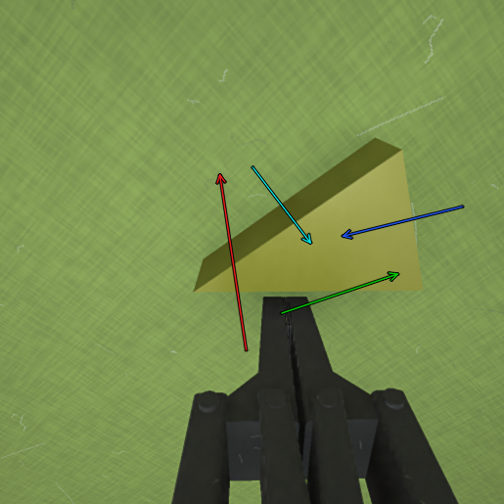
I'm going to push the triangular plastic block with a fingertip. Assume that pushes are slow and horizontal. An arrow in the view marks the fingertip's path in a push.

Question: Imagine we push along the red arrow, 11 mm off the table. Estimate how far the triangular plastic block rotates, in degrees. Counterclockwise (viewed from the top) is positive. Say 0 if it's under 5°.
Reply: -55
